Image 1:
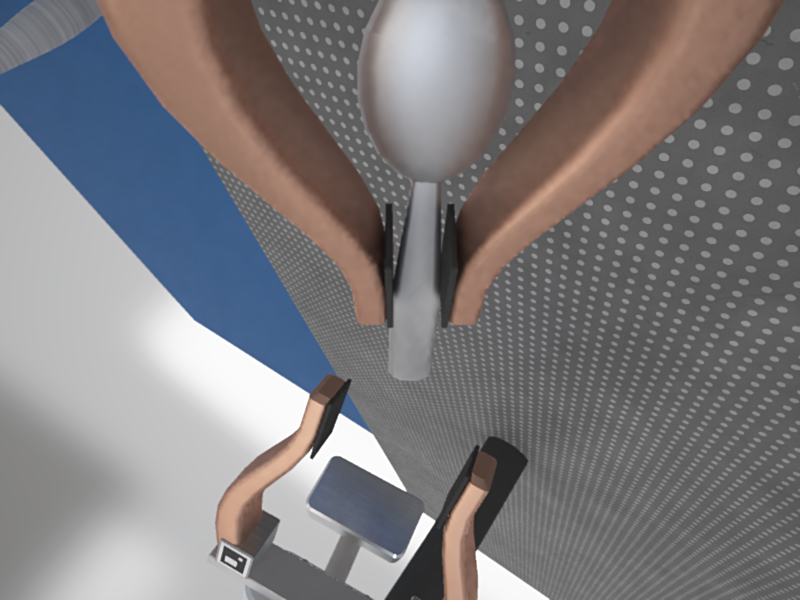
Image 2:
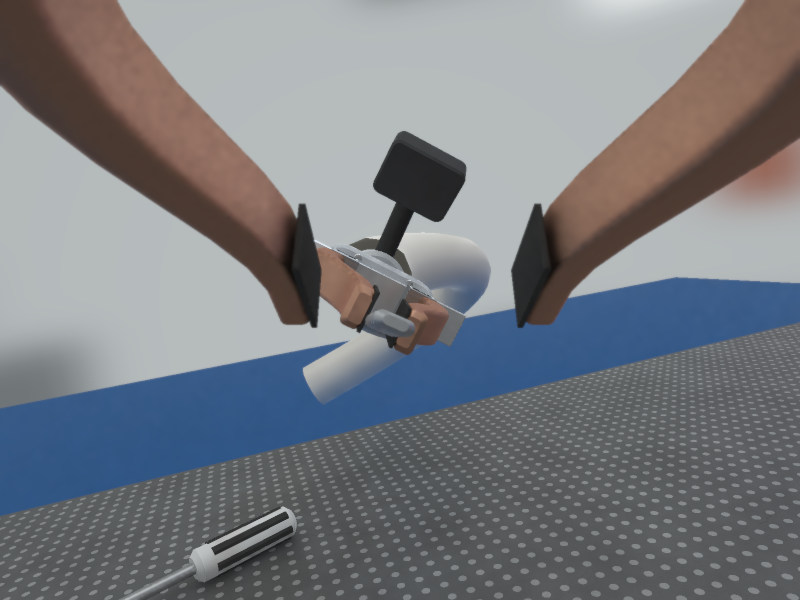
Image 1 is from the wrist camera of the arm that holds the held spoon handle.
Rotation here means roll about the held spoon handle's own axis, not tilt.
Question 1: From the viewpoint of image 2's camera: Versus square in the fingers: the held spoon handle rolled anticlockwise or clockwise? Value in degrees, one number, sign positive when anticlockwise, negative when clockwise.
+3

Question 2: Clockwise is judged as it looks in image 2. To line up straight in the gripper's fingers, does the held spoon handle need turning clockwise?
yes

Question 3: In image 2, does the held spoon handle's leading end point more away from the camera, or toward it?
toward
